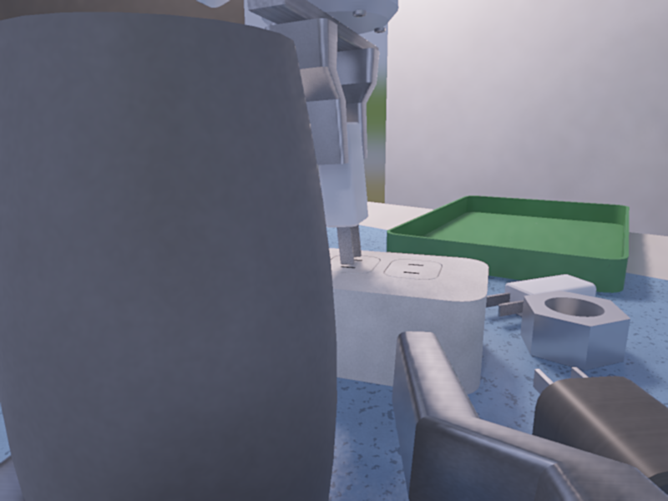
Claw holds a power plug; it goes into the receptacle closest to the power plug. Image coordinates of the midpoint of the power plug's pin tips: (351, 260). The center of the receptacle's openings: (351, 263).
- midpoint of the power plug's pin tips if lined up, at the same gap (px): (351, 260)
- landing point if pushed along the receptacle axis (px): (351, 264)

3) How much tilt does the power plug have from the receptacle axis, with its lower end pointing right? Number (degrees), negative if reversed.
6

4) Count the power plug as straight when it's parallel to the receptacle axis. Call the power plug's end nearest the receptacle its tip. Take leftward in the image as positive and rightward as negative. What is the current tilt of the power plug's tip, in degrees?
-6°
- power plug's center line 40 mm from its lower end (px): (342, 174)

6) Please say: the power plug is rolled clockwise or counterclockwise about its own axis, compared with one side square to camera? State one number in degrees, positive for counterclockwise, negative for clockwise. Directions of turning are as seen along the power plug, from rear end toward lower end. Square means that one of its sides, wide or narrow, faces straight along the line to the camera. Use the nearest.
-18
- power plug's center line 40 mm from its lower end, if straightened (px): (351, 173)

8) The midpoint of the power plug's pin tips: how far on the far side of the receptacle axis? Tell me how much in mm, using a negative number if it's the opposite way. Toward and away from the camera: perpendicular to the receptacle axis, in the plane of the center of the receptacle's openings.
-1.1
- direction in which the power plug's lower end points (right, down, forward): [0.11, 0.97, 0.21]
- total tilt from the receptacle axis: 6°
